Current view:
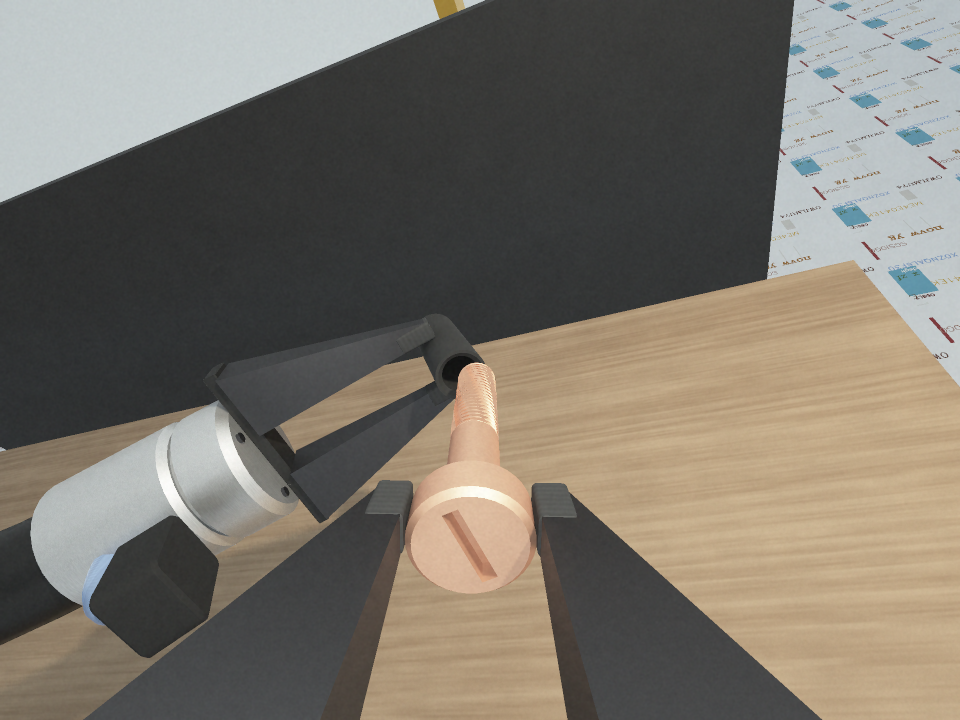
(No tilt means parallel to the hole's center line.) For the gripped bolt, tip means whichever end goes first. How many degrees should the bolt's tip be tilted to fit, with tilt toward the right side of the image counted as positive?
-15°
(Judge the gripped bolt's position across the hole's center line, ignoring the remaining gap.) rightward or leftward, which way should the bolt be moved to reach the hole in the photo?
leftward
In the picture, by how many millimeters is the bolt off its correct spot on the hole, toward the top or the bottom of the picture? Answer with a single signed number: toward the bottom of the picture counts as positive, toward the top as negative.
-1.0 mm
